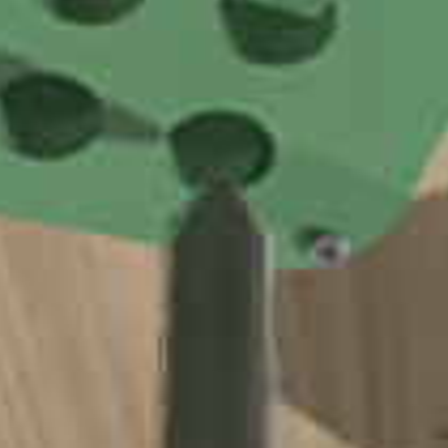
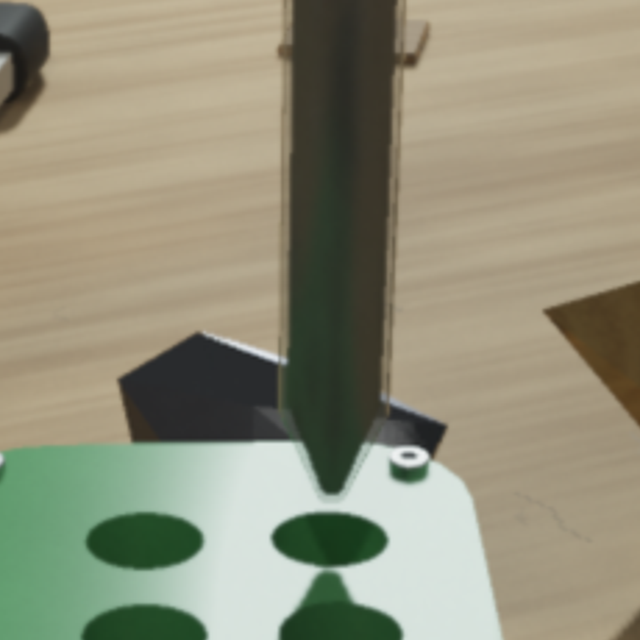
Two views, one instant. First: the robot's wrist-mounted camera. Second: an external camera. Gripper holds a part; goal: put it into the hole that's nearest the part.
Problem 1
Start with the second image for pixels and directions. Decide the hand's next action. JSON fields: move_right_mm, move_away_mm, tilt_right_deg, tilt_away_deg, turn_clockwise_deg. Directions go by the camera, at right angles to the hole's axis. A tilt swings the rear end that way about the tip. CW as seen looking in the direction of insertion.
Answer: {"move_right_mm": -0.1, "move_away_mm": -0.1, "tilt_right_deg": 0, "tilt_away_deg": 1, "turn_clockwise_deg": 0}
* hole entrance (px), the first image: (218, 153)
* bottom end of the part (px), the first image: (219, 180)
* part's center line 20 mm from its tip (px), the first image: (216, 321)
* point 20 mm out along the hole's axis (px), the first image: (218, 289)
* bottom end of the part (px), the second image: (331, 497)
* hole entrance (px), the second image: (329, 538)
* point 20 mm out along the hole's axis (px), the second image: (334, 338)
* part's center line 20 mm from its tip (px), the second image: (336, 294)
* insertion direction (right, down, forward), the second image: [-0.02, 0.80, 0.60]
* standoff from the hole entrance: 4.2 mm
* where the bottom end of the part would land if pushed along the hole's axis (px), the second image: (330, 538)
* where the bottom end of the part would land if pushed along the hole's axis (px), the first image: (219, 153)
